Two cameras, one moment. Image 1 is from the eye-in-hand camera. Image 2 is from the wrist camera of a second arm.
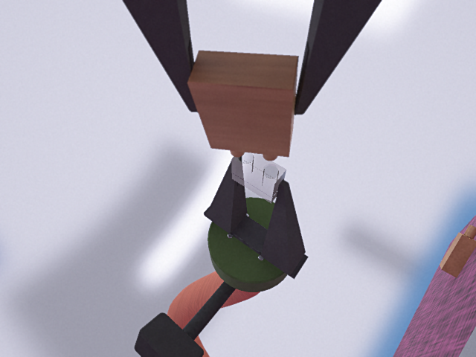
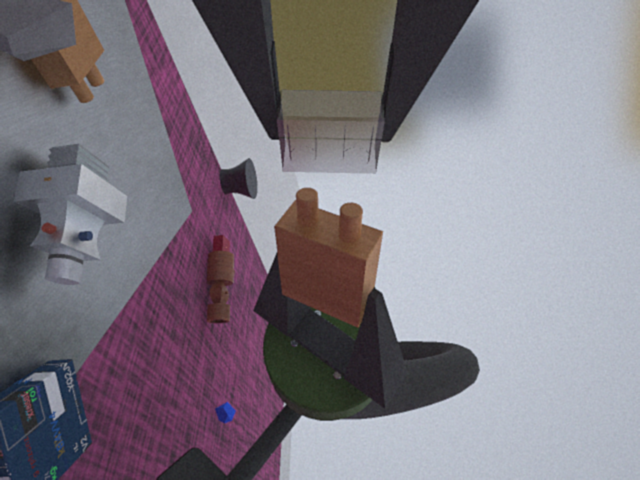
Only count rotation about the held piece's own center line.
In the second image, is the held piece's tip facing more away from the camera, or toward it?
toward
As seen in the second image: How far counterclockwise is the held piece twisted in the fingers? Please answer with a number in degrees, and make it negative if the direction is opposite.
9
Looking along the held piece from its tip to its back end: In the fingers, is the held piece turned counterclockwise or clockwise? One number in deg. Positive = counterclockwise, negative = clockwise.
9
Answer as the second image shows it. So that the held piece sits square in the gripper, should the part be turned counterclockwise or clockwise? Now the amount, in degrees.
clockwise, 9 degrees
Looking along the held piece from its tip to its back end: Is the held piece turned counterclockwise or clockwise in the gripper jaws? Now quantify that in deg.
counterclockwise, 9 degrees
